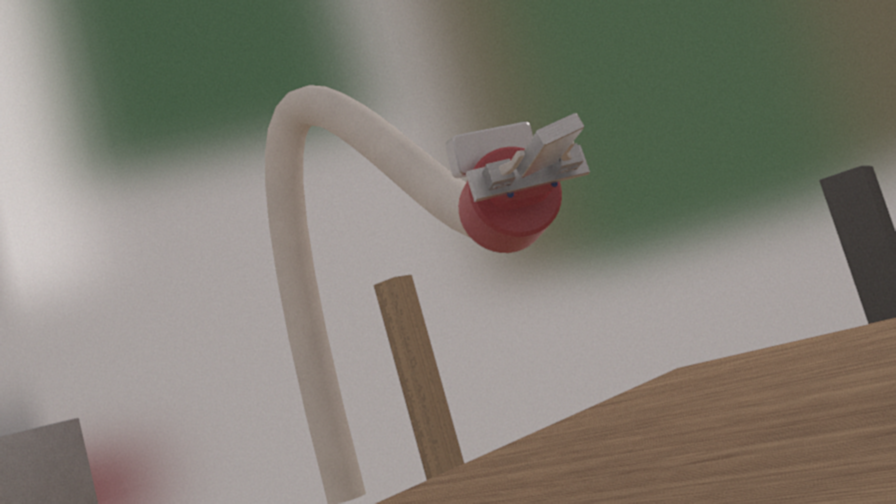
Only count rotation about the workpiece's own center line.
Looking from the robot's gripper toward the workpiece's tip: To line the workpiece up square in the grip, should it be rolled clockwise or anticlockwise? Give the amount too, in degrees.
11.6° anticlockwise
